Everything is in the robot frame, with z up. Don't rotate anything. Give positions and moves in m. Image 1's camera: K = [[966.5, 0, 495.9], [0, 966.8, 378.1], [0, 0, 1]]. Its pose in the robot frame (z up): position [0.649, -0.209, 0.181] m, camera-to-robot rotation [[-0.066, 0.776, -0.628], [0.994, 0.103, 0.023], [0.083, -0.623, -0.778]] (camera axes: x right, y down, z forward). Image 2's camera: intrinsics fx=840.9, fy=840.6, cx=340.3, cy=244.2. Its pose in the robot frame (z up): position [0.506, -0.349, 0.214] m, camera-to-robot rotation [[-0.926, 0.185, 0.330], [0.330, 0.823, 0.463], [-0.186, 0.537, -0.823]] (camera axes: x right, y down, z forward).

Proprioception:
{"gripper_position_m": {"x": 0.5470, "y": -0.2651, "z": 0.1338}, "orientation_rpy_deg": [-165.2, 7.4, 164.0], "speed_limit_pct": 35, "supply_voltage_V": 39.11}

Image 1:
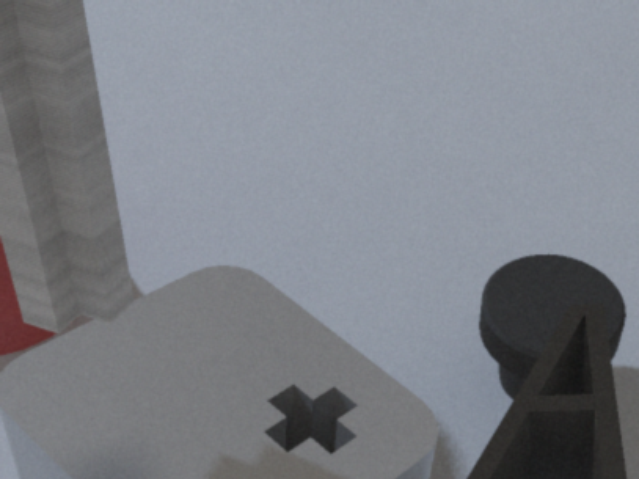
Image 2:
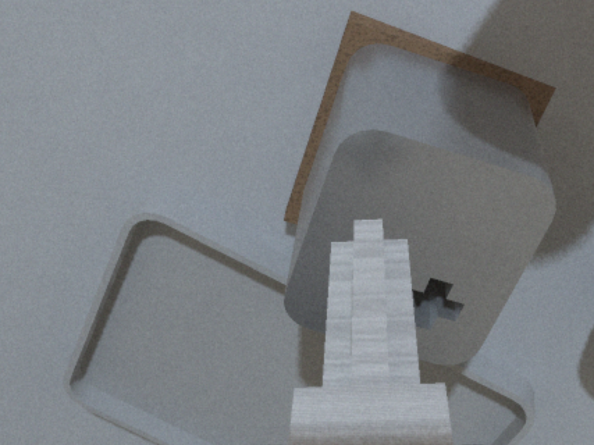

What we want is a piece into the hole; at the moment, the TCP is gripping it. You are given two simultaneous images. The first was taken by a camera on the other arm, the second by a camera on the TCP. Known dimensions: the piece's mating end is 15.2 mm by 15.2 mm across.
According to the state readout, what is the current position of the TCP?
{"x": 0.5470, "y": -0.2651, "z": 0.1338}

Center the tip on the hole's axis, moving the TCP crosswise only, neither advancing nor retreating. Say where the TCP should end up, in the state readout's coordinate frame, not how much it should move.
{"x": 0.5439, "y": -0.2312, "z": 0.1307}

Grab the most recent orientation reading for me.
[-165.2, 7.4, 164.0]
